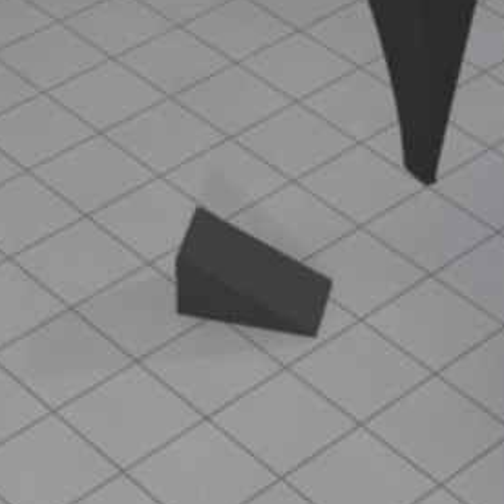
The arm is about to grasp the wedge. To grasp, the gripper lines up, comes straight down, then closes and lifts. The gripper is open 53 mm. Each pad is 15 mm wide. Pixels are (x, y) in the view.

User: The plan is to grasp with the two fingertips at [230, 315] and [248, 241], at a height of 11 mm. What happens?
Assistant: It's held firmly, and lifts cleanly.
